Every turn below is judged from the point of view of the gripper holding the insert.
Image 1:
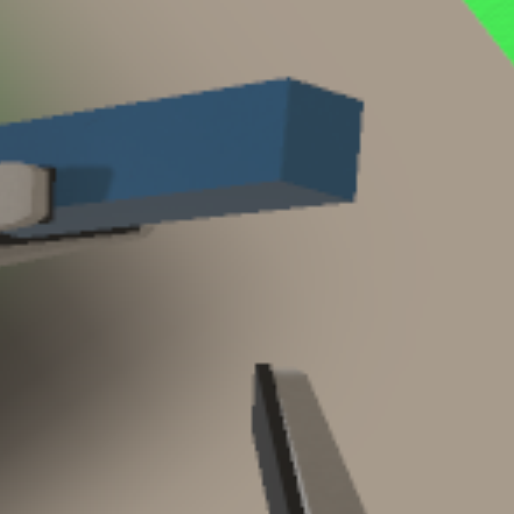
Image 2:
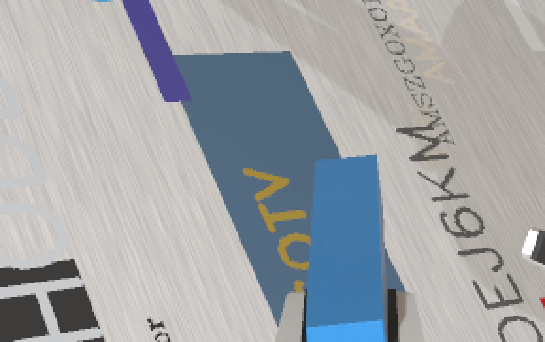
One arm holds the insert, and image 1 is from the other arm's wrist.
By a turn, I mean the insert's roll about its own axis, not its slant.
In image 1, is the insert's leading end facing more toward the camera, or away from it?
Toward
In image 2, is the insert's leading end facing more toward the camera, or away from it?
Away
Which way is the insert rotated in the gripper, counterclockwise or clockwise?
Counterclockwise
